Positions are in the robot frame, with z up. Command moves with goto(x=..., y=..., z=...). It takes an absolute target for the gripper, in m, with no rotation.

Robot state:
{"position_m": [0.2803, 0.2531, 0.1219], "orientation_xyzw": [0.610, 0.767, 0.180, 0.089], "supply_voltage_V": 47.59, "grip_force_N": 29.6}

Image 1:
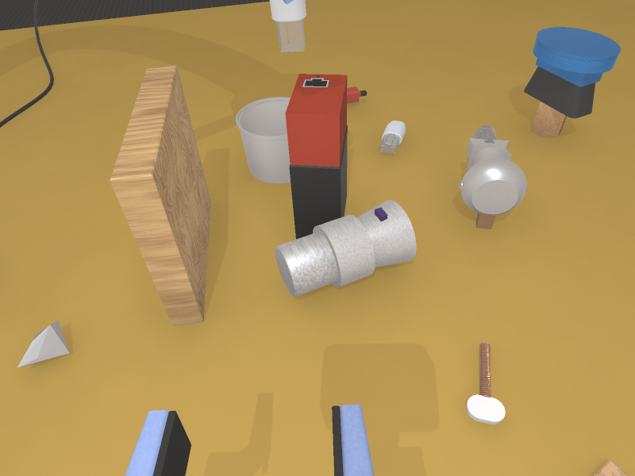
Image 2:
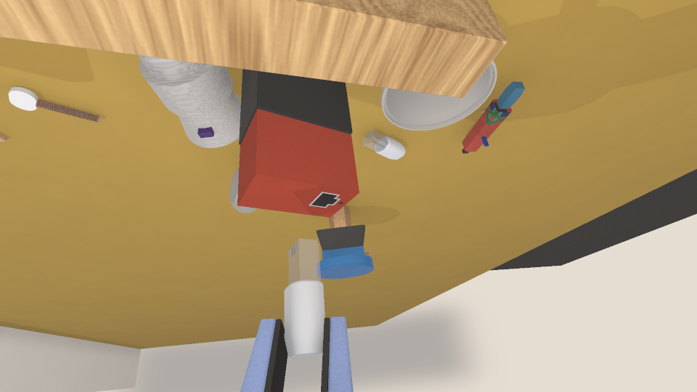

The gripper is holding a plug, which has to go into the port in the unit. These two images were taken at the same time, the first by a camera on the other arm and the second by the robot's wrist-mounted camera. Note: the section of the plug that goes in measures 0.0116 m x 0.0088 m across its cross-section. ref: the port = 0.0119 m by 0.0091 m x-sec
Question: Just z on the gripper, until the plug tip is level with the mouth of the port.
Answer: goto(x=0.2803, y=0.2531, z=0.0975)
